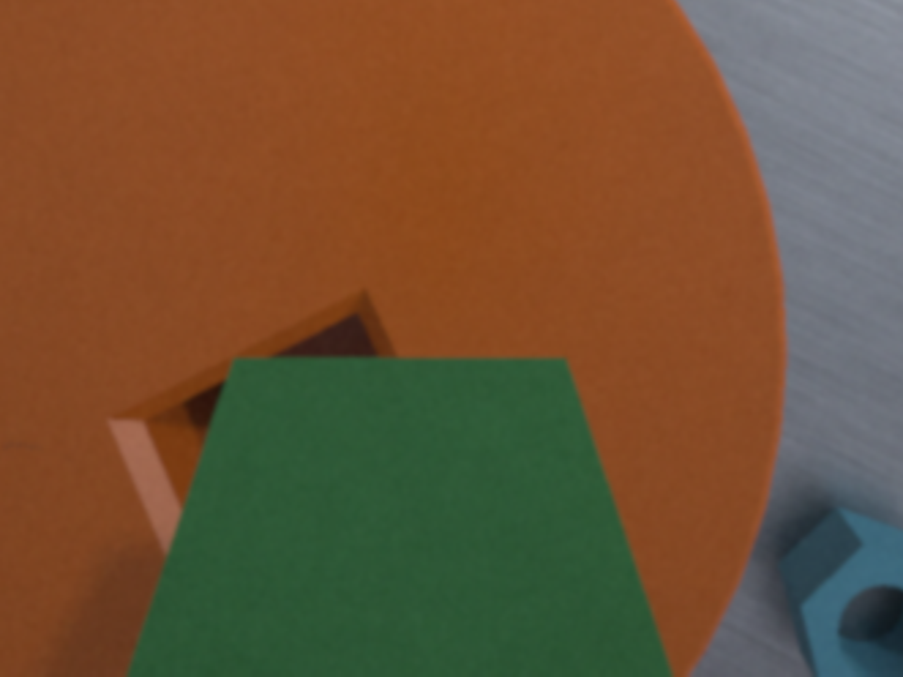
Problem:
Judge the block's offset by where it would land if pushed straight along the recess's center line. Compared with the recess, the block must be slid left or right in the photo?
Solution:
Left
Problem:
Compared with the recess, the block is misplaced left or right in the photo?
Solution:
Right
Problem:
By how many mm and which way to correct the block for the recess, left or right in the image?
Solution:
8.7 mm left
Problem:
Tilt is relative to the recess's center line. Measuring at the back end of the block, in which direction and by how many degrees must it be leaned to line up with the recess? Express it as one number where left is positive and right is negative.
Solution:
+5°
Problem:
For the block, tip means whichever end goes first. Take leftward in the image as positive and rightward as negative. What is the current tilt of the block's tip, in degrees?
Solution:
5°
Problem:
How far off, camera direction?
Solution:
15.3 mm too close to the camera.
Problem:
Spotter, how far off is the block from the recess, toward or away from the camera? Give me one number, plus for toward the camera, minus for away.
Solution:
+15.3 mm
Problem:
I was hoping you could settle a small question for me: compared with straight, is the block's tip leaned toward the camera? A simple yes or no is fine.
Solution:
Yes
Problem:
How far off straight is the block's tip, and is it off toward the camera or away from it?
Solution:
6°, toward the camera
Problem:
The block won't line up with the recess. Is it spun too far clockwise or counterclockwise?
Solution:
It's spun 27° too far clockwise.
